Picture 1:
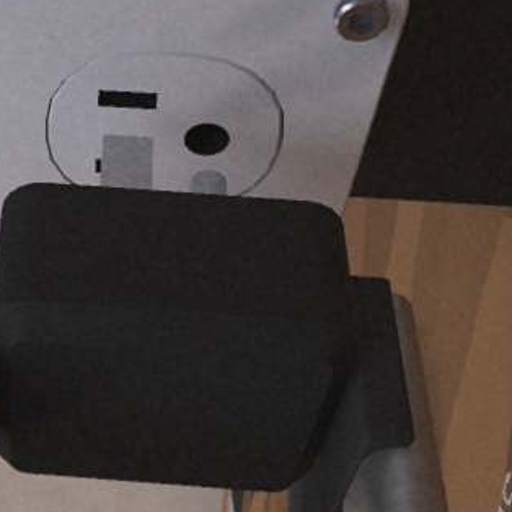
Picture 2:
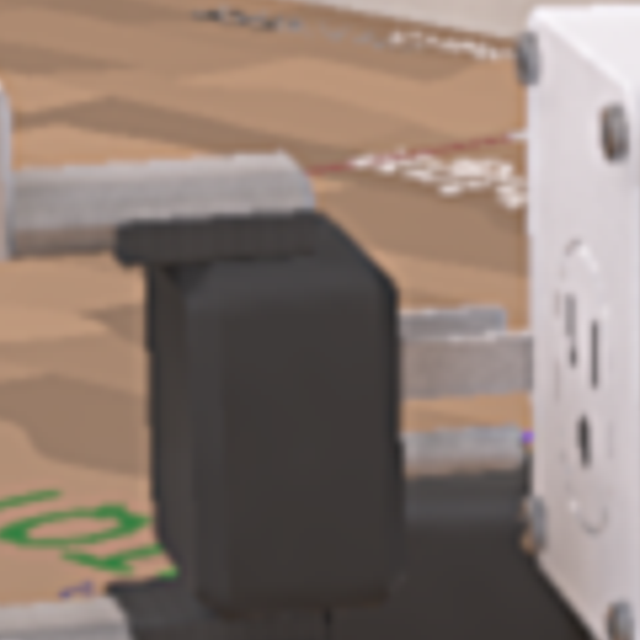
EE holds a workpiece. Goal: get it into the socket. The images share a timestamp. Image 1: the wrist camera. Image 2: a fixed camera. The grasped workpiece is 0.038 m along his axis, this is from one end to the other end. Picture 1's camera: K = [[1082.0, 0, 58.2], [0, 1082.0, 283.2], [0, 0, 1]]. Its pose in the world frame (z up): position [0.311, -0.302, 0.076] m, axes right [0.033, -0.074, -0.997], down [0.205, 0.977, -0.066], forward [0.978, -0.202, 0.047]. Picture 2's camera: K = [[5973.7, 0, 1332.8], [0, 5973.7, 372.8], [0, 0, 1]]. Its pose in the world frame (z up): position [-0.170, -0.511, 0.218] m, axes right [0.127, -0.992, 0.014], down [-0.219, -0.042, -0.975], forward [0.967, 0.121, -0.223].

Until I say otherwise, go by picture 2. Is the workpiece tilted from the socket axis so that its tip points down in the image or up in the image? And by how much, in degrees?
1° up

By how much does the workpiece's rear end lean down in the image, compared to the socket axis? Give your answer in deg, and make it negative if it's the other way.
+1

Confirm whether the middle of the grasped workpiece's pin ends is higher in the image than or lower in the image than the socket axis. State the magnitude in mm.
0.1 mm lower

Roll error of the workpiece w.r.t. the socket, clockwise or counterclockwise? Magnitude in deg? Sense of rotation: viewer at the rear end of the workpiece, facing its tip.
1° clockwise

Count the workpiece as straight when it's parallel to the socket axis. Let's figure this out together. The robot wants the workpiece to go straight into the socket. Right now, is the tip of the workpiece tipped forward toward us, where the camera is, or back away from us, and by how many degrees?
Back away from us, 2 degrees.

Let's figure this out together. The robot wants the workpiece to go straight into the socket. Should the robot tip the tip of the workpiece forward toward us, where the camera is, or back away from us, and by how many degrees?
Forward toward us, 2 degrees.

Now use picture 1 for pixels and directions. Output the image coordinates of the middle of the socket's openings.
(163, 137)

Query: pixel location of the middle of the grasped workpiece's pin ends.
(163, 177)

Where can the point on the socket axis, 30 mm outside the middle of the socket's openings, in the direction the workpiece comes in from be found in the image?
(157, 316)

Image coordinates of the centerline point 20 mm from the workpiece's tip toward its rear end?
(161, 294)

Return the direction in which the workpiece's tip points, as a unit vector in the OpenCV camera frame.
[0.07, -0.76, 0.64]

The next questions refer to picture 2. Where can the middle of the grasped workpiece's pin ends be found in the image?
(519, 393)

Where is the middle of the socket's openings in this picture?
(584, 388)

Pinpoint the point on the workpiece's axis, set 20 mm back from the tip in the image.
(337, 407)

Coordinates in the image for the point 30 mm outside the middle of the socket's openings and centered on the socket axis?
(308, 404)

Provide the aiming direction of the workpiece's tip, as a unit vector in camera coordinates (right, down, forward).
[0.93, -0.08, 0.35]

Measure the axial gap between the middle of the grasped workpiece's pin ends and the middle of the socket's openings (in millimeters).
7.0

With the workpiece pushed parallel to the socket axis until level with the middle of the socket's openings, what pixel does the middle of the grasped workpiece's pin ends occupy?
(583, 389)

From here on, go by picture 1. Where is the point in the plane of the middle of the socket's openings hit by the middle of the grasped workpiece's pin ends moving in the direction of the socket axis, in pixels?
(164, 139)
